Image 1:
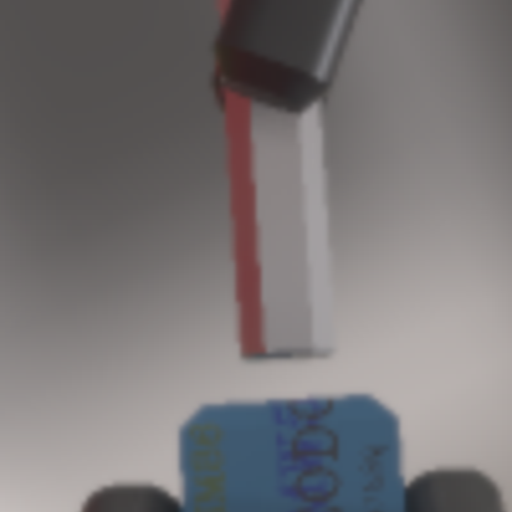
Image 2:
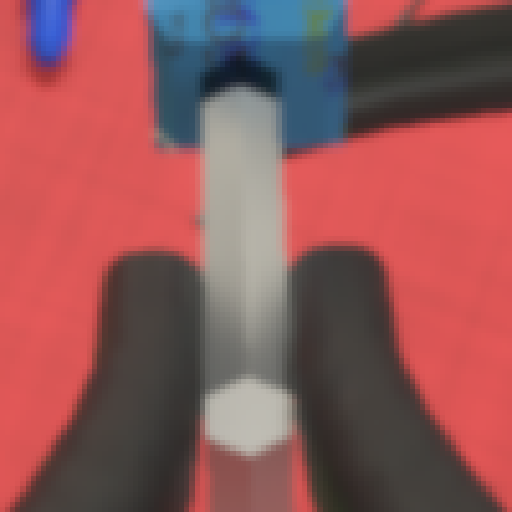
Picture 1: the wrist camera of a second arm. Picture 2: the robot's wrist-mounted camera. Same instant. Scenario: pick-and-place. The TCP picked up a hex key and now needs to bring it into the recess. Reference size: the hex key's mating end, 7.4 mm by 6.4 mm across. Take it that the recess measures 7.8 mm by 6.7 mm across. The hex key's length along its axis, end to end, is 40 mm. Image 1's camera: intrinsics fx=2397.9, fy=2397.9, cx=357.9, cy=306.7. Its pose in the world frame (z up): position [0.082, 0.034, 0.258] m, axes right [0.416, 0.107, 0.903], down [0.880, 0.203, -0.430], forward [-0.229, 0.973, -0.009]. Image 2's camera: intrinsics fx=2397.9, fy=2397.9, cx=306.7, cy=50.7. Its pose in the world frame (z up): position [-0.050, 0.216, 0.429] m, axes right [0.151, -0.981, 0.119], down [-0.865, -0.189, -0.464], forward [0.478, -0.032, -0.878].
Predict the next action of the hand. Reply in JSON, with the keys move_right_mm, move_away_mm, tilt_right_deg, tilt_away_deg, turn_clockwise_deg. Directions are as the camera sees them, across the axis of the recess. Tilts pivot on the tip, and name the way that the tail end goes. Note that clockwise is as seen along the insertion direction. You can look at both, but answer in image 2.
{"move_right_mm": 0.0, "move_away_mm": 0.0, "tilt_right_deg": 0, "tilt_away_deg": 0, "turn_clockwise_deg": 0}
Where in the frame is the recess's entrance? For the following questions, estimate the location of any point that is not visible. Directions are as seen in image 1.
(291, 402)
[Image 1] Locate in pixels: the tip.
(288, 359)
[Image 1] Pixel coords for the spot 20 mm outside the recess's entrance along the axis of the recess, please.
(274, 144)
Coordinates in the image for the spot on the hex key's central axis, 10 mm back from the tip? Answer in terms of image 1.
(280, 230)
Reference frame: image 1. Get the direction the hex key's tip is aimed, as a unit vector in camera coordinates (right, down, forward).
[0.07, 1.00, -0.07]
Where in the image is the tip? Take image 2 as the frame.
(240, 115)
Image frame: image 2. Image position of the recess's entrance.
(239, 88)
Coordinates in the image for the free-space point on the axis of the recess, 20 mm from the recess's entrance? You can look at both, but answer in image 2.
(244, 257)
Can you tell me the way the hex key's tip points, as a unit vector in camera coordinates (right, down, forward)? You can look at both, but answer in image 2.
[-0.04, -0.65, 0.76]
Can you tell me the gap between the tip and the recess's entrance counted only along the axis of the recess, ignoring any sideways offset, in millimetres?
3.3
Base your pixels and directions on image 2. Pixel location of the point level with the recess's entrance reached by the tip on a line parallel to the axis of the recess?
(239, 88)
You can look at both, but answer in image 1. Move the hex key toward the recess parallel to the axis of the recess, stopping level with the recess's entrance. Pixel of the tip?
(291, 402)
